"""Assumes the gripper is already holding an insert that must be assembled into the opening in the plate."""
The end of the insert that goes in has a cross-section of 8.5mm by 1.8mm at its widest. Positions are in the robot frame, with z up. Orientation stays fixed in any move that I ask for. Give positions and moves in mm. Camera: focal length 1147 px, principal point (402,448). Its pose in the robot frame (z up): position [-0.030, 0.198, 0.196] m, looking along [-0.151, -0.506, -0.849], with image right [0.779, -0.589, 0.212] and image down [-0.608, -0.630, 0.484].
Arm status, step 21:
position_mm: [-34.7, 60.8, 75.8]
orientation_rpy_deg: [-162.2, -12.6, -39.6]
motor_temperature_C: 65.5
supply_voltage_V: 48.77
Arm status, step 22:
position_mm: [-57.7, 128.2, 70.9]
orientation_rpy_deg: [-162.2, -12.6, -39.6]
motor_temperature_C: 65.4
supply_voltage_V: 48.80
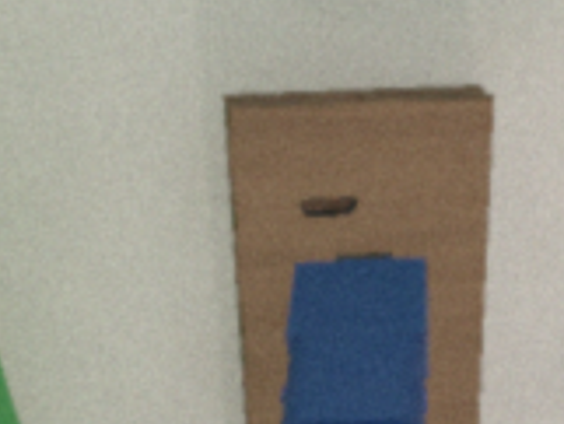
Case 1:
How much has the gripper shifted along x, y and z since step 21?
[-23.0, 67.4, -4.9]

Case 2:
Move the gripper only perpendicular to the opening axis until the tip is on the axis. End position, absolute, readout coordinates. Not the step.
[-58.8, 129.3, 70.9]

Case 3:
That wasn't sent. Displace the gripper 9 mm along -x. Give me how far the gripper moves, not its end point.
[-9.0, 0.0, 0.0]

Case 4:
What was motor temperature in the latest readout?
65.4 C
